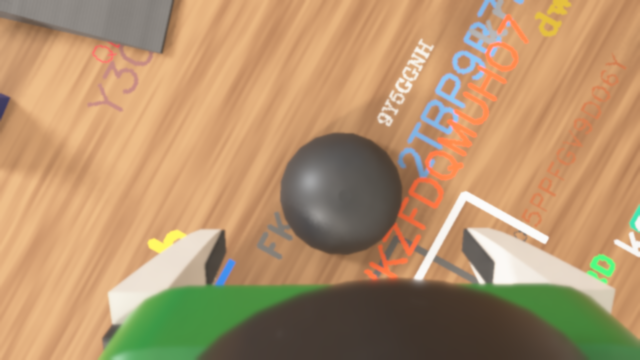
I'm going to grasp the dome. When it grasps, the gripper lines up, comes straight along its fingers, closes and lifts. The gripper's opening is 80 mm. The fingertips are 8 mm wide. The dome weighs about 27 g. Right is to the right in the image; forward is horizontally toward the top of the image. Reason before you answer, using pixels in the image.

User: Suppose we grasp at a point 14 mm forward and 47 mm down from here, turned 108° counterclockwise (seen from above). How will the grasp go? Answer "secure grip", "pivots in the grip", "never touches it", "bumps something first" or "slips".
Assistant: Open fingertips: (309, 106) and (365, 280)
Their height above the table: 9 mm
Way in: clear.
The fingers overlap it by 20 mm from their tips.
Width at the pads: 52 mm
Once gripped, the pads press on it about 20° from head-on.
Weight: about 27 g
Center of mass: (342, 194)
The pads can hold that.
Answer: secure grip
